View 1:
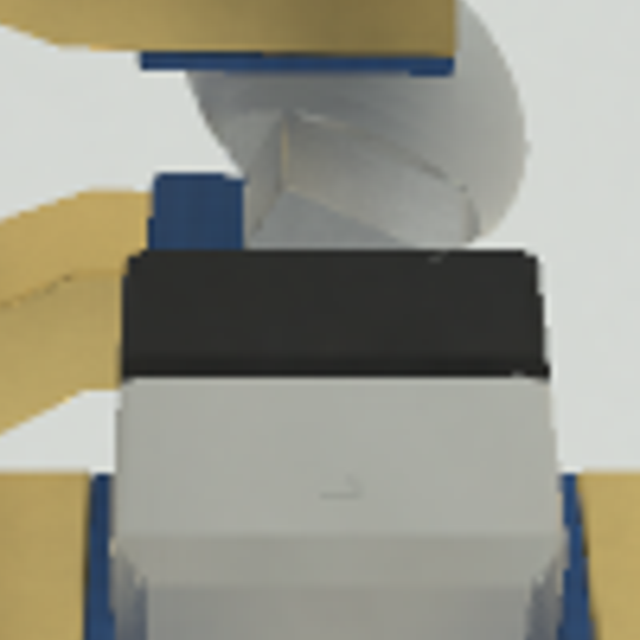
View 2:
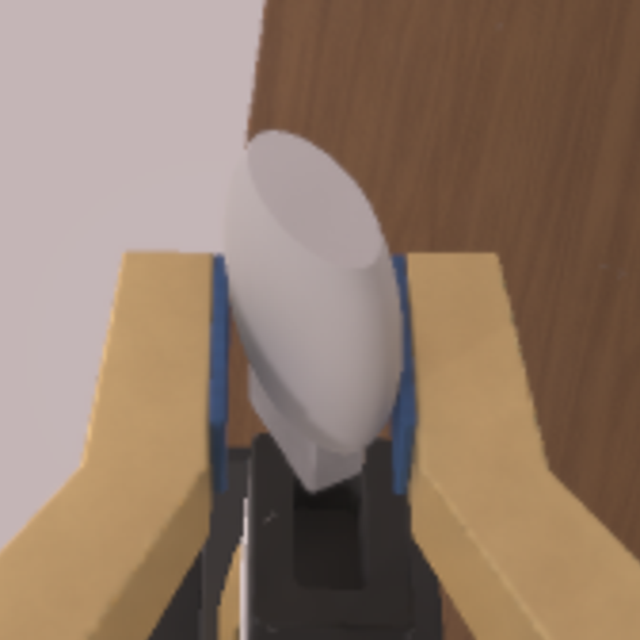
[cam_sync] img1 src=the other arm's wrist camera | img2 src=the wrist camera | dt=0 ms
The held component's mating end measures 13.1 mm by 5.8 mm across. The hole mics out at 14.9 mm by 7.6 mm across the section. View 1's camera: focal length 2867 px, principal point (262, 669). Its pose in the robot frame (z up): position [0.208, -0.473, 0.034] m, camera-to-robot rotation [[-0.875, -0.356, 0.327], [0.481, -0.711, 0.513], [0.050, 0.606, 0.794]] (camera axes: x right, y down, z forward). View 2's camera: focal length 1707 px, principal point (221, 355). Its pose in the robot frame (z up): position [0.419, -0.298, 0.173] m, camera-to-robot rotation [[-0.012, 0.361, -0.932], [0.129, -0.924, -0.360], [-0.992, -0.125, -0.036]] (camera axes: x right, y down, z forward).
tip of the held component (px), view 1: (353, 259)
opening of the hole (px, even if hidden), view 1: (329, 352)
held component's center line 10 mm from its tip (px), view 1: (354, 164)
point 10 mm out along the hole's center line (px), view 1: (326, 238)
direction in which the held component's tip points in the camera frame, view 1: [-0.03, 0.71, -0.70]
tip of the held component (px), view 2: (304, 436)
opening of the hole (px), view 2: (330, 525)
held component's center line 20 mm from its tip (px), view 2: (309, 291)
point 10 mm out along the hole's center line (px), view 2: (340, 466)
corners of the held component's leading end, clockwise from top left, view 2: (250, 402), (299, 382), (361, 472), (310, 493)
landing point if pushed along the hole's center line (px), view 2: (295, 509)
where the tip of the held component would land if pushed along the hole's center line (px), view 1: (357, 397)
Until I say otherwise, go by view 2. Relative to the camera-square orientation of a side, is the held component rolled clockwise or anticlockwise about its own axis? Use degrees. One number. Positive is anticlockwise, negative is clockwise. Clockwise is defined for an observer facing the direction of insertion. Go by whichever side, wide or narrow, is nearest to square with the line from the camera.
29
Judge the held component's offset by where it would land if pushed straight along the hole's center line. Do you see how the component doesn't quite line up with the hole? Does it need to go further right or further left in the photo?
It needs to go further right.
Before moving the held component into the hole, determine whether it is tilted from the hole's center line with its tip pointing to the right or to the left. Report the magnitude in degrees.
4° right
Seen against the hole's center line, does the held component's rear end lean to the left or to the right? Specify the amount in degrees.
4° left
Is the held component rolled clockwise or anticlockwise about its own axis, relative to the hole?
anticlockwise
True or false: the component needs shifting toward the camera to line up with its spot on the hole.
True
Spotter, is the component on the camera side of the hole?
No
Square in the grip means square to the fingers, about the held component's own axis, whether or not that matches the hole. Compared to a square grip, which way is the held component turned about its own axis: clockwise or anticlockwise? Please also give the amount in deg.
27° anticlockwise
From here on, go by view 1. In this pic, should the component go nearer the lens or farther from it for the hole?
Nearer
